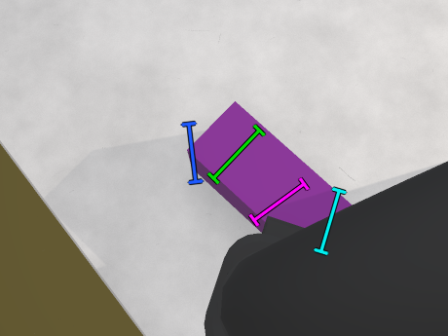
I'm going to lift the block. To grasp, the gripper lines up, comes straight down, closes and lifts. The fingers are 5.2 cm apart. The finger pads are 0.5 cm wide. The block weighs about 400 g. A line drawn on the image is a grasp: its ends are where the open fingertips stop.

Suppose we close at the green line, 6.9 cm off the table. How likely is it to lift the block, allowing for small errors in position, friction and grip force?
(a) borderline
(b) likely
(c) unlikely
c
